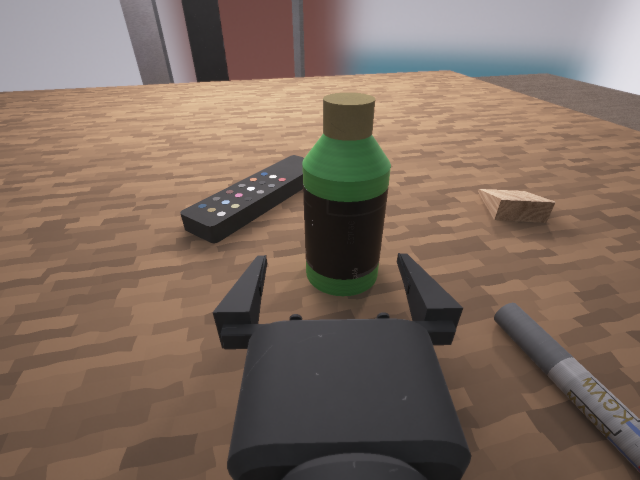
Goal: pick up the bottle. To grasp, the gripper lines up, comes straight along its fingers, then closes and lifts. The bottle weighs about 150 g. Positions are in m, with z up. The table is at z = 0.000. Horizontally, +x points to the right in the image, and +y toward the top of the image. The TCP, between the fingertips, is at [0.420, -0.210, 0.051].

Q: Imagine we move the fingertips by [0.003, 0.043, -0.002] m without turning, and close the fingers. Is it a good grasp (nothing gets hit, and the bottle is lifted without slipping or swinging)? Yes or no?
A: Yes

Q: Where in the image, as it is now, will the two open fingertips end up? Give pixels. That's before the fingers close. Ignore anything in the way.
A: [279, 219] and [388, 217]

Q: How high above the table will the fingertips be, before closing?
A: 0.050 m

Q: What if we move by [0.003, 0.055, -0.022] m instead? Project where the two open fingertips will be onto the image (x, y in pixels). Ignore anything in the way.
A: [284, 235] and [383, 234]

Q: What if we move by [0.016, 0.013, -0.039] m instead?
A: [301, 294] and [411, 292]
